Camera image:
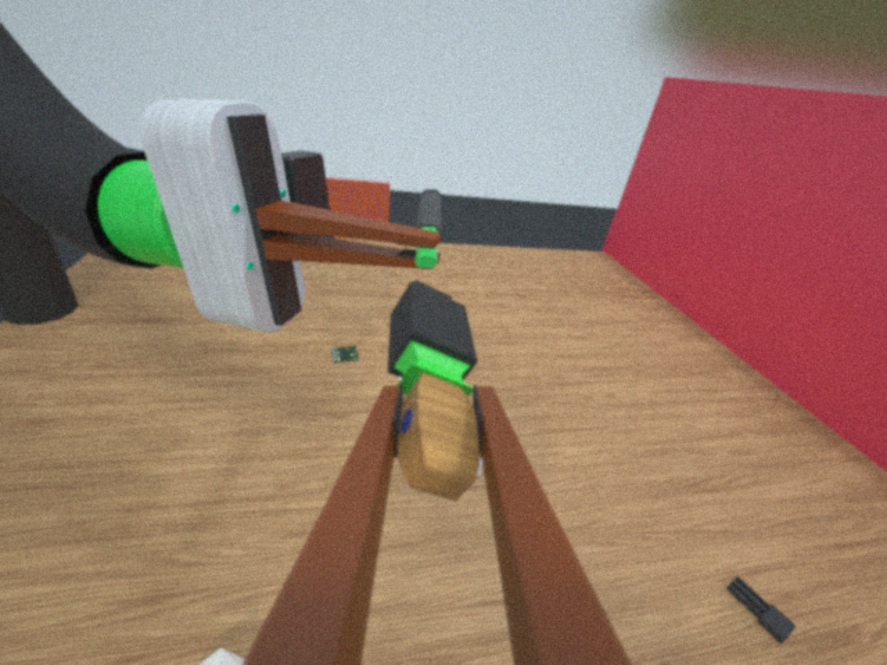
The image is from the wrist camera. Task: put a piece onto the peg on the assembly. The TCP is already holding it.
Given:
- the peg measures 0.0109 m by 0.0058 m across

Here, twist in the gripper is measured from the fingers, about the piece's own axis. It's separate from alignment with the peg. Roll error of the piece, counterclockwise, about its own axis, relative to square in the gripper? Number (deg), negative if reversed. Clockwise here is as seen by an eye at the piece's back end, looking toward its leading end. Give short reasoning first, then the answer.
Across its leading end, its midline runs from [408, 290] to [444, 307]
Square in the fingers, that would run from [406, 299] to [447, 298]
So it's rolled about 30° clockwise
Answer: -30

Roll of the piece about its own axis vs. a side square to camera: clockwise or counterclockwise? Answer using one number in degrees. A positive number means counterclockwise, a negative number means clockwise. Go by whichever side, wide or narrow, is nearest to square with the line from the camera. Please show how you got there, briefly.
Across its leading end, its midline runs from [408, 290] to [444, 307]
Square to the camera, that would run from [406, 300] to [447, 297]
So it's rolled about 33° clockwise
Answer: -33

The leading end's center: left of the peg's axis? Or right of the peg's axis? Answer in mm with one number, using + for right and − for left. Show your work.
Leading end at [427, 299], peg at [426, 262]
Gap along the axis ≈ 41.5 mm
Pushed straight on, it lands at [429, 262]
Its miss has a component of 2.9 px right
Scale that way ≈ 1.99 px/mm
Offset = 2.9 / 1.99 = 1.5 mm
Answer: 1.5

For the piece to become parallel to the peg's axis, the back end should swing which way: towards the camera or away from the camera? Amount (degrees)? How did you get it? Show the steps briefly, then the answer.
Leading end at [427, 299]
50 mm back along its center line: [433, 379]
If it were straight, that would be at [423, 370]
The difference has a component of 8.5 px away from the camera
At about 2.55 px/mm, that's 8.5 / 2.55 = 3.3 mm
Its back end leans asin(3.3 / 50) = 4° that way, so its leading end points towards the camera
Answer: 4° towards

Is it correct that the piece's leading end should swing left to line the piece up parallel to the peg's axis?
no

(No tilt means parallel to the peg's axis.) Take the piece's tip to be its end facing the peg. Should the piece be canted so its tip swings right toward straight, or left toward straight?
Right

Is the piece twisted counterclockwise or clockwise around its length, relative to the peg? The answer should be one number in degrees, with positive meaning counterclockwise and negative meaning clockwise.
-30

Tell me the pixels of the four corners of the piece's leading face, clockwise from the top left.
[415, 278], [452, 296], [437, 318], [401, 301]

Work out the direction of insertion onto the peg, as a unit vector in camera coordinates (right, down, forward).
[-0.01, -0.51, 0.86]

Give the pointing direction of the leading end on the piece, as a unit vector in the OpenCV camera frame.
[-0.07, -0.57, 0.82]

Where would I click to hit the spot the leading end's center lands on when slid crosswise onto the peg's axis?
[423, 298]
